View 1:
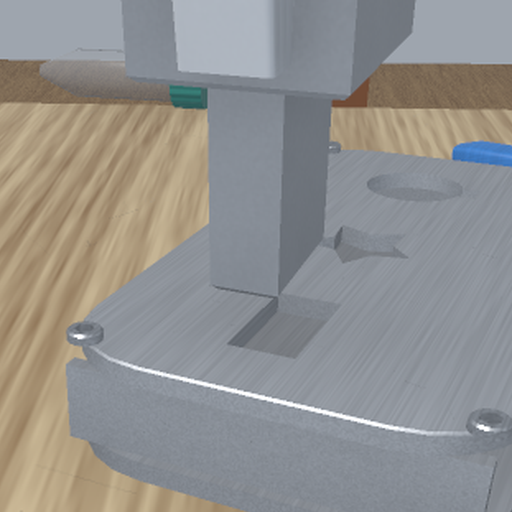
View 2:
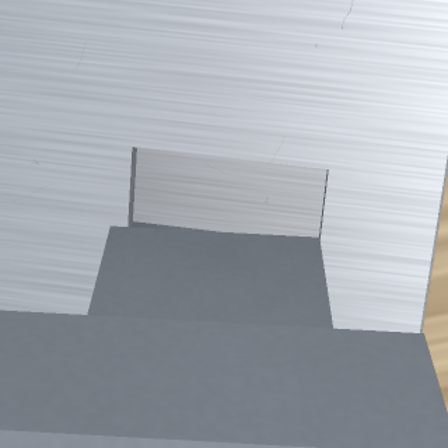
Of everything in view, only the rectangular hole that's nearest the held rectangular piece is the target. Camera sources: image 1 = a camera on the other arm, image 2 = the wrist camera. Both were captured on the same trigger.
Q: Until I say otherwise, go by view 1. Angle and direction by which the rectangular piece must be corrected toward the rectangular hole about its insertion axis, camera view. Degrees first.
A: 2° clockwise
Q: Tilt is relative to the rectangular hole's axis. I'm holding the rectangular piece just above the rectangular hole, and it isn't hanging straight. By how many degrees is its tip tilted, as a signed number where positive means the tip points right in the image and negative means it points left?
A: 2°
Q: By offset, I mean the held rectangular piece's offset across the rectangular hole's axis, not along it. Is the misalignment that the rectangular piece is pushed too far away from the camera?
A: Yes
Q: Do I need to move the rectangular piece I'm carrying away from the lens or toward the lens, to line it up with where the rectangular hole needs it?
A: I need to move it toward the lens.
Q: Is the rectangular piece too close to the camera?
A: No.
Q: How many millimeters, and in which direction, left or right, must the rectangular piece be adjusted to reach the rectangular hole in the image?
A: 4 mm, right
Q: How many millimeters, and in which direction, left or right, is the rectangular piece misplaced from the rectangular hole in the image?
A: 4 mm, left
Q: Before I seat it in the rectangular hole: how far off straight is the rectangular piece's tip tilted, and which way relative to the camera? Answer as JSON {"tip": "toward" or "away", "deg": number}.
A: {"tip": "away", "deg": 4}
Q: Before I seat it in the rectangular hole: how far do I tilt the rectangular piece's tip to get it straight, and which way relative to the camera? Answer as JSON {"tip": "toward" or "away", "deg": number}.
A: {"tip": "toward", "deg": 4}
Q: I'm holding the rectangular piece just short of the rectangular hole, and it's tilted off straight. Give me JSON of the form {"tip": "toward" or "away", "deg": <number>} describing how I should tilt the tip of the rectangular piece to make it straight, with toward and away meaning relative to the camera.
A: {"tip": "toward", "deg": 4}
